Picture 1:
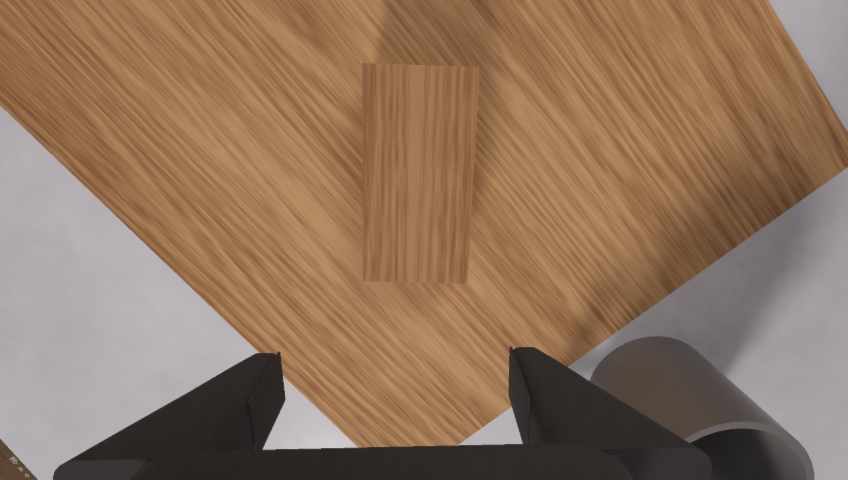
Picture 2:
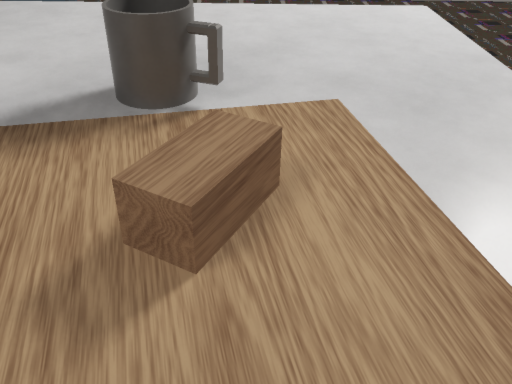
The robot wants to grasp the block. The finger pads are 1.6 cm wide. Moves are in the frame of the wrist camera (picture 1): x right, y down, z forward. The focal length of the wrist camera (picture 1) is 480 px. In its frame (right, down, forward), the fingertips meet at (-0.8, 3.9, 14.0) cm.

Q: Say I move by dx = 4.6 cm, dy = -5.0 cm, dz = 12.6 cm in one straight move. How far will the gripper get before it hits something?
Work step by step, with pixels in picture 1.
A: Path of the gripper's tip: (395, 373) to (492, 220)
Height above the table: 14.1 cm to 0.7 cm
After 10.3 cm, a finger hits the block at (406, 263).
Answer: About 10.3 cm

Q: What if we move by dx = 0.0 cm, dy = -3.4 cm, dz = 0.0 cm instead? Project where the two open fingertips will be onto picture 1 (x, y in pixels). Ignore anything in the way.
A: (283, 260) and (508, 254)

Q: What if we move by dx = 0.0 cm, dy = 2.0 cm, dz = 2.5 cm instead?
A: (304, 413) and (495, 409)
